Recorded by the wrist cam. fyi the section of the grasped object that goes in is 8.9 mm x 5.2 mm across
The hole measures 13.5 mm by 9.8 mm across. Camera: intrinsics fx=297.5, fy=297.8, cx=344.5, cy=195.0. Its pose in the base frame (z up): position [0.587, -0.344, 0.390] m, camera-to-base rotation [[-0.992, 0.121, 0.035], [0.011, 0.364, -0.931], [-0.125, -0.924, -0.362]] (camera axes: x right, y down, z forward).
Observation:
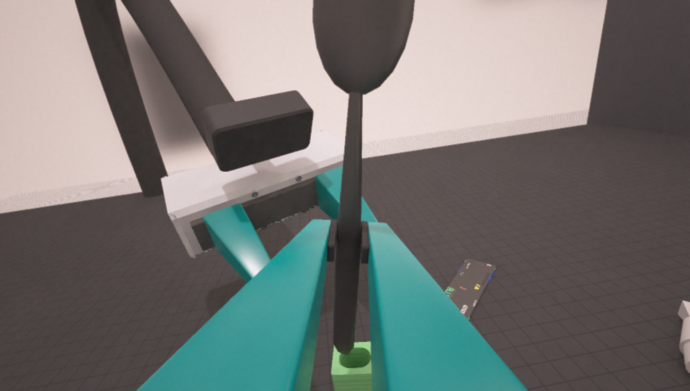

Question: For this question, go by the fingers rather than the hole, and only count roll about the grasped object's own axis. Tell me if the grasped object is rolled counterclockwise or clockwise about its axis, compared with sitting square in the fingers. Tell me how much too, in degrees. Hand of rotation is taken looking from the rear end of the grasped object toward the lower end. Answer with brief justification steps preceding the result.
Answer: Across its lower end, its midline runs from (337, 348) to (349, 353)
Square in the fingers, that would run from (336, 350) to (349, 350)
So it's rolled about 22° clockwise
So: 22° clockwise
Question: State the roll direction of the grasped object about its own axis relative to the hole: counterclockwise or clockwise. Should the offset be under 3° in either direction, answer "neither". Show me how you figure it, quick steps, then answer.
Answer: Across its lower end, its midline runs from (337, 348) to (349, 353)
Matched to the hole, that would run from (336, 350) to (349, 351)
So it's rolled about 21° clockwise
So: clockwise
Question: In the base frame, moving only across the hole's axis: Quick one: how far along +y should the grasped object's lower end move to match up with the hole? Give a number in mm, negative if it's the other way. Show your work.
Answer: Move right ≈ 4.3 mm, along [-0.99, -0.12, 0.00]
Move to the far side ≈ 0.5 mm, along [0.12, -0.99, 0.00]
y: 4.3 × -0.12 + 0.5 × -0.99 = -1.0 mm
So: -1.0
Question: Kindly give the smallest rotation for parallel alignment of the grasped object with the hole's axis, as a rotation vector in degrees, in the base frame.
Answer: [1, 9, 0]
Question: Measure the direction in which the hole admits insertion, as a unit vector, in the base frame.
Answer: [0.00, 0.00, -1.00]
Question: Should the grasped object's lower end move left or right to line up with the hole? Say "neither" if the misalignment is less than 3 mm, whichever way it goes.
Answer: right
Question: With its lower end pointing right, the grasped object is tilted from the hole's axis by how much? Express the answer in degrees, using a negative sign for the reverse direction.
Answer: -9
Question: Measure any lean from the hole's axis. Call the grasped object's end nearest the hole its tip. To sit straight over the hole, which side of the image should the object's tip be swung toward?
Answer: Right
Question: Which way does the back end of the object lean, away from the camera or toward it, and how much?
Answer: Toward the camera, 2 degrees.
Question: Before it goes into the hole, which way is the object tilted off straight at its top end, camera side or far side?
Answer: Camera side
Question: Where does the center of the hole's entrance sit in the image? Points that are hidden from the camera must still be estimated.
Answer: (354, 357)
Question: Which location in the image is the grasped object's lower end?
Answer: (343, 350)
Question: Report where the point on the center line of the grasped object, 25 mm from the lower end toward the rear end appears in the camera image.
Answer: (345, 302)
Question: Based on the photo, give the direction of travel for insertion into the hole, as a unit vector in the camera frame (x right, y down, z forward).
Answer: [0.13, 0.92, 0.36]
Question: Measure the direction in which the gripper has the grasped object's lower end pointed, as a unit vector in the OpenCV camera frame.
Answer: [-0.04, 0.92, 0.38]
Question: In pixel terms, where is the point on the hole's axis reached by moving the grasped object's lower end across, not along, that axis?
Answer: (353, 347)
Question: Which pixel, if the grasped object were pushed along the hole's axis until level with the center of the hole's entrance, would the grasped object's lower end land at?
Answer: (344, 360)
